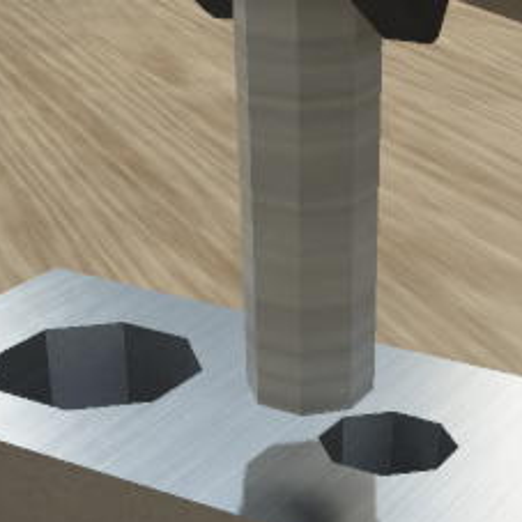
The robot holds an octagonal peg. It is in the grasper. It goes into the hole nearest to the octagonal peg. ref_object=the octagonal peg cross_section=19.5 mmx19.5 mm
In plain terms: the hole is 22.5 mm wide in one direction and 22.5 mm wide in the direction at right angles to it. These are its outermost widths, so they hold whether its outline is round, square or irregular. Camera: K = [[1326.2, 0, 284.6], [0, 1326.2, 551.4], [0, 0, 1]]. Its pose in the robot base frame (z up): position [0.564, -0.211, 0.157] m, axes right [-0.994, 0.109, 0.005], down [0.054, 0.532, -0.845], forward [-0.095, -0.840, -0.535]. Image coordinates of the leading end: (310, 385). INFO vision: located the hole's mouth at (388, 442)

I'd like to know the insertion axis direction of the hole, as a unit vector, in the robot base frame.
[0.00, 0.00, -1.00]
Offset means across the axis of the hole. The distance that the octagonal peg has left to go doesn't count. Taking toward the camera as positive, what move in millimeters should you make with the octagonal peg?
-2.9 mm
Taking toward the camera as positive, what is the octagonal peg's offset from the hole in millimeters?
2.9 mm
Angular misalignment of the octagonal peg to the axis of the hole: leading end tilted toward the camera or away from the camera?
Away
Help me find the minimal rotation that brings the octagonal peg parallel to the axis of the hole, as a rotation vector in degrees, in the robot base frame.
[2, -1, 0]
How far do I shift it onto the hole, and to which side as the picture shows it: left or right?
13.4 mm to the right
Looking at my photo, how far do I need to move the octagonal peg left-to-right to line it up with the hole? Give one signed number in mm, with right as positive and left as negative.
+13.4 mm
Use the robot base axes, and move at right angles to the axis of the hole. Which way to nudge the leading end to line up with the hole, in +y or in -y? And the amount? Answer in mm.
0.7 mm -y
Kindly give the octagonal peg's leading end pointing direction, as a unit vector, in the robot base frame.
[-0.03, -0.04, -1.00]
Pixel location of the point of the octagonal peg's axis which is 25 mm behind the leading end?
(309, 240)
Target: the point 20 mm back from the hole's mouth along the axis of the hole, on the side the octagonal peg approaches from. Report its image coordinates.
(393, 333)
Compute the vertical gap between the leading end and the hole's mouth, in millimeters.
11.6
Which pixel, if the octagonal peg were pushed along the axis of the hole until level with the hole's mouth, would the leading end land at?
(309, 447)
